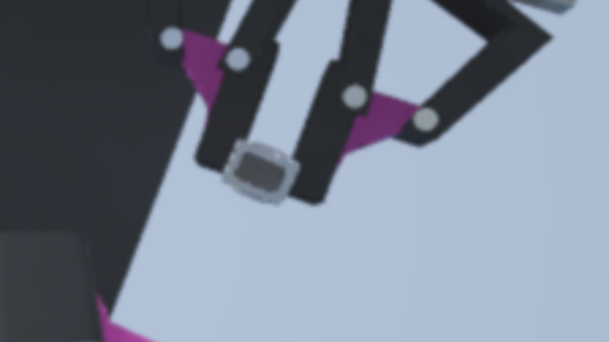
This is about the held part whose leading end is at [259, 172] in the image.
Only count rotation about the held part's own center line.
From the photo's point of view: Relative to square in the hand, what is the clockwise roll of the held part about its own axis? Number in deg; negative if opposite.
4
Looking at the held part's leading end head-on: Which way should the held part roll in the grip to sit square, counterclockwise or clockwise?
counterclockwise
